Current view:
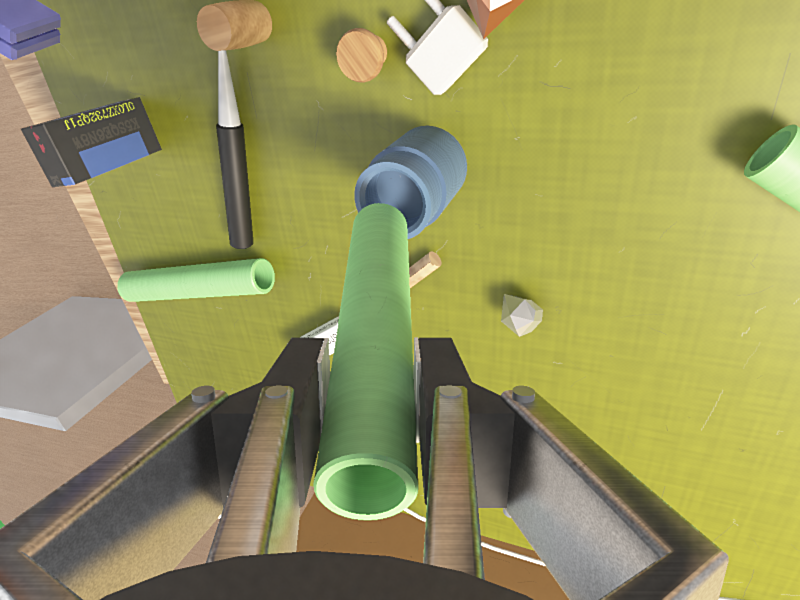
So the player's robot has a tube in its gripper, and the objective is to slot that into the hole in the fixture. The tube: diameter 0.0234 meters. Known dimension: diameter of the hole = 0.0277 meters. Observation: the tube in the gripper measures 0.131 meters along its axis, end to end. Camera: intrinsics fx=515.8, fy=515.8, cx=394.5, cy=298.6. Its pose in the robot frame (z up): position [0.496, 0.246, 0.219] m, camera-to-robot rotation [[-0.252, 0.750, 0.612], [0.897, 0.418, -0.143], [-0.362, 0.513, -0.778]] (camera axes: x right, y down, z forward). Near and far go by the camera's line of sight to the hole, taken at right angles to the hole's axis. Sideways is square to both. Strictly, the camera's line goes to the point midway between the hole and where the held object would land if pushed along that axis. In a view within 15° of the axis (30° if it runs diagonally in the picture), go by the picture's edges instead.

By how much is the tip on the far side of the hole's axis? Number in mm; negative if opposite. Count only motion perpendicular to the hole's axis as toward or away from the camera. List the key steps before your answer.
Tip at (380, 228), hole at (391, 202)
Gap along the axis ≈ 12.5 mm
Pushed straight in, it lands at (390, 217)
Its miss has a component of 11.0 px to the far side
Scale that way ≈ 1.92 px/mm
Offset = 11.0 / 1.92 = 5.7 mm
So: 5.7

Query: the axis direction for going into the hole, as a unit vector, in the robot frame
[0.00, 0.00, -1.00]

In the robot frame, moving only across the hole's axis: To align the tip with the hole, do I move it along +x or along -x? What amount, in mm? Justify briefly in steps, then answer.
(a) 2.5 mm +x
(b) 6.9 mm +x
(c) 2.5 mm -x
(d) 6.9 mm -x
Move right ≈ -4.1 mm, along [0.42, 0.91, 0.00]
Move to the far side ≈ -5.7 mm, along [0.91, -0.42, 0.00]
x: -4.1 × 0.42 + -5.7 × 0.91 = -6.9 mm
So: d

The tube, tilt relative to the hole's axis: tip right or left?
Left

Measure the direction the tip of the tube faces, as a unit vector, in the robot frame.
[0.09, -0.35, -0.93]

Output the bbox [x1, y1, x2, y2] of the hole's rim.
[363, 172, 421, 231]

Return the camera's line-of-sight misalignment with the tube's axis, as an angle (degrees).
26°

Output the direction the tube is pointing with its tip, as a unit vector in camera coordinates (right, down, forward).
[0.00, -0.56, 0.83]
